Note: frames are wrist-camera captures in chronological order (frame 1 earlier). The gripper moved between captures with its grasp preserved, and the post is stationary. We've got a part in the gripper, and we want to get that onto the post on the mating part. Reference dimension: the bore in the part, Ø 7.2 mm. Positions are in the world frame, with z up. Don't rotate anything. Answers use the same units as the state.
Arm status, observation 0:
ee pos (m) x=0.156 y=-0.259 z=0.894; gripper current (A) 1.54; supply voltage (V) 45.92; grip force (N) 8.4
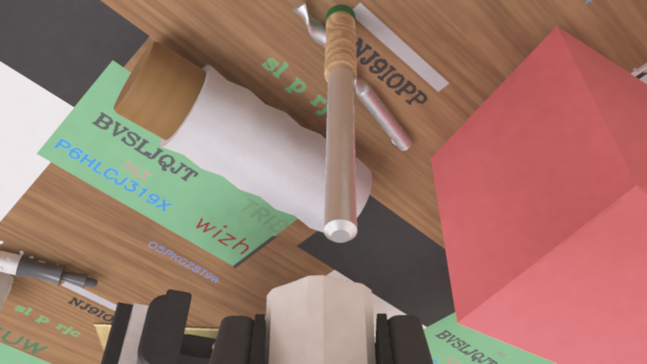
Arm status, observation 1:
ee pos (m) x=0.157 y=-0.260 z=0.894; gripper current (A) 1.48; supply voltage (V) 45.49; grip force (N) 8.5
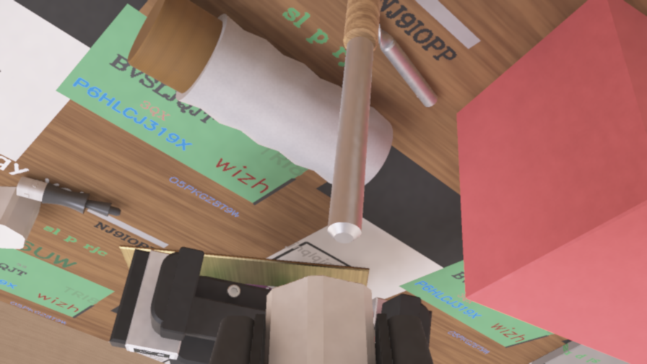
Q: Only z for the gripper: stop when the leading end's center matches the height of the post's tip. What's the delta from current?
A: x=0.000 y=0.000 z=-0.010
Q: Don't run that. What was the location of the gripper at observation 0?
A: x=0.156 y=-0.259 z=0.894
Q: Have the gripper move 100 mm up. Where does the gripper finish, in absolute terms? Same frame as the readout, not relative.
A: x=0.157 y=-0.260 z=0.994
